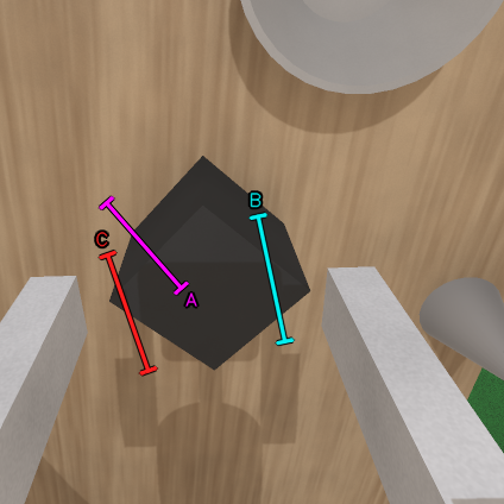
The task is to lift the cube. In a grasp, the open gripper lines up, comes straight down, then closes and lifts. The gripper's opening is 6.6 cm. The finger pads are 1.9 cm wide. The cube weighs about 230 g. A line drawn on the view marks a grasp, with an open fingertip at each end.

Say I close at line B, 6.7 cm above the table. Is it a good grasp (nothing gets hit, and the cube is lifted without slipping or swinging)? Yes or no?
No
